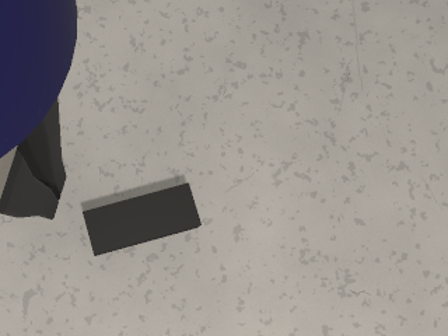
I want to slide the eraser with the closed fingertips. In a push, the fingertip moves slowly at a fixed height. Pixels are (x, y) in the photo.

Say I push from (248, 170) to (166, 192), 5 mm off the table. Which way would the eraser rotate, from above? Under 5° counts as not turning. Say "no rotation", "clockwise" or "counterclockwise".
counterclockwise
